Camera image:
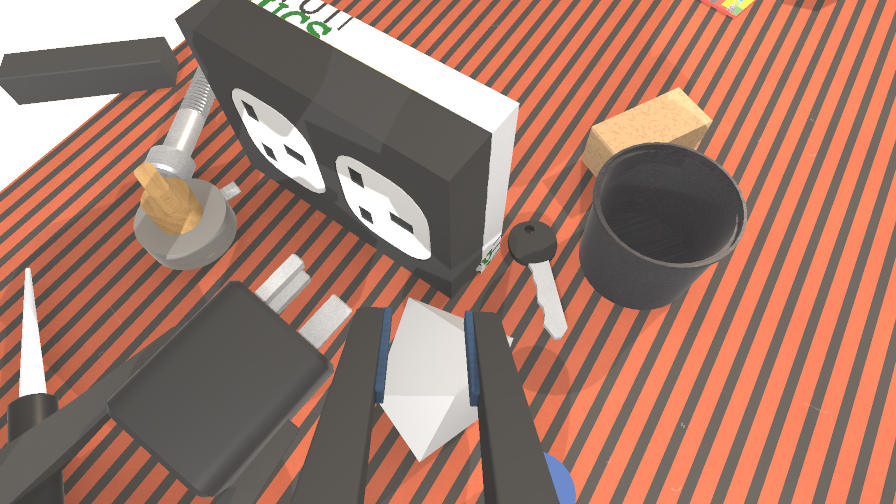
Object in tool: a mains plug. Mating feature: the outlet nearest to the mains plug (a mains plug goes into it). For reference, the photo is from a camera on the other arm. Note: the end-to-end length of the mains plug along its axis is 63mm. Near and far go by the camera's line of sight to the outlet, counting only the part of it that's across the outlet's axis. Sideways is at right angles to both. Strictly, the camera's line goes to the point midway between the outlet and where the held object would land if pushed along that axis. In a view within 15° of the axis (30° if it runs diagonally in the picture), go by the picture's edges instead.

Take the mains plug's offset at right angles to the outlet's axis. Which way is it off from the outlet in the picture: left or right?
Right
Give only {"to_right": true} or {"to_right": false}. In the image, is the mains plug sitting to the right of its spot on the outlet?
{"to_right": true}
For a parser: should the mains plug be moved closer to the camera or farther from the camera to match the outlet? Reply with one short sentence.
It should be moved closer to the camera.
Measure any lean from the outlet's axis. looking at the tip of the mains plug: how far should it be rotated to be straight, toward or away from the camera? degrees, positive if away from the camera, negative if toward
+6°
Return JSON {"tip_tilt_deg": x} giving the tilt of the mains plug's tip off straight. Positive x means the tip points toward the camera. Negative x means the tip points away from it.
{"tip_tilt_deg": 6}
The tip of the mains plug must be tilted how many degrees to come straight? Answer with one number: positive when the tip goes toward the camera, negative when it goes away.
-6°
